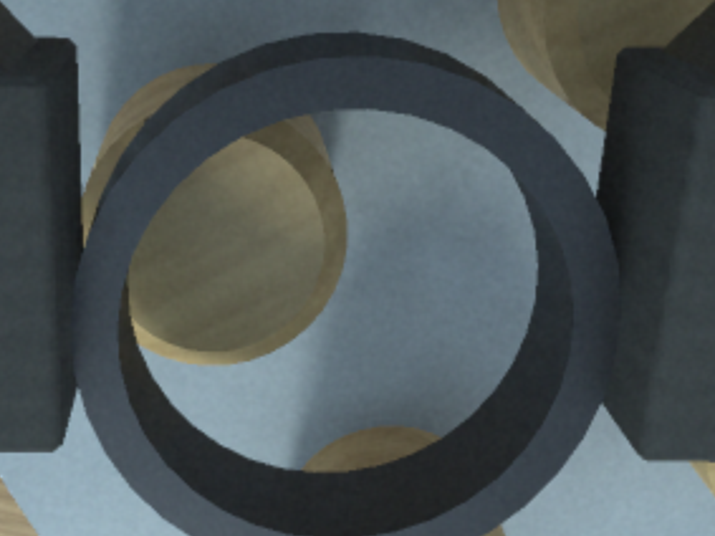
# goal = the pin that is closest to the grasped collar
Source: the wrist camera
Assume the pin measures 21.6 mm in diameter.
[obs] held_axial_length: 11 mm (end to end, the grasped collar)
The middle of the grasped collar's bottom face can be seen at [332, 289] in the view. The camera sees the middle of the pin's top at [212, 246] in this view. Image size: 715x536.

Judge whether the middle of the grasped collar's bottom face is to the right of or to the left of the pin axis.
right
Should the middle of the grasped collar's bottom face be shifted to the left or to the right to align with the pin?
left
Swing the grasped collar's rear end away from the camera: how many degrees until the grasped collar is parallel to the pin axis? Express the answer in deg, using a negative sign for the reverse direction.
0
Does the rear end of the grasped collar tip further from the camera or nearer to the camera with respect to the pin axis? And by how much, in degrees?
0 degrees
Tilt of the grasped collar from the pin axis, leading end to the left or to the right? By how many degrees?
0 degrees
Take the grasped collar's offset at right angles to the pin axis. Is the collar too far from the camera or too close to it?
Too far from the camera, by 3.1 mm.
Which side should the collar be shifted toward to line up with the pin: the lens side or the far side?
the lens side
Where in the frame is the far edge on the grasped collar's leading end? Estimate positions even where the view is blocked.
[353, 504]
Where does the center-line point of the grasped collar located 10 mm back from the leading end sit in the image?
[343, 336]
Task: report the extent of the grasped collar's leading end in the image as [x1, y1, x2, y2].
[87, 32, 579, 505]
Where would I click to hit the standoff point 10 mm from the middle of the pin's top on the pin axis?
[211, 287]
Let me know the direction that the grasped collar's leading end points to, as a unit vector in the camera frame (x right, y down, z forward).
[0.00, -0.45, 0.89]
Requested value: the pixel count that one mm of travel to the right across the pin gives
12.7
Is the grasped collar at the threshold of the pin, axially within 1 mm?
no
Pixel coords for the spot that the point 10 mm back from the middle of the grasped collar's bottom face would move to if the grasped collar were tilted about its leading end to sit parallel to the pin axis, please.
[343, 336]
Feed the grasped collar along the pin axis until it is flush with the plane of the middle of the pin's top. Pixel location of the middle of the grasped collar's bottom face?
[327, 270]
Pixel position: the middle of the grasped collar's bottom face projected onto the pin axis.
[211, 265]
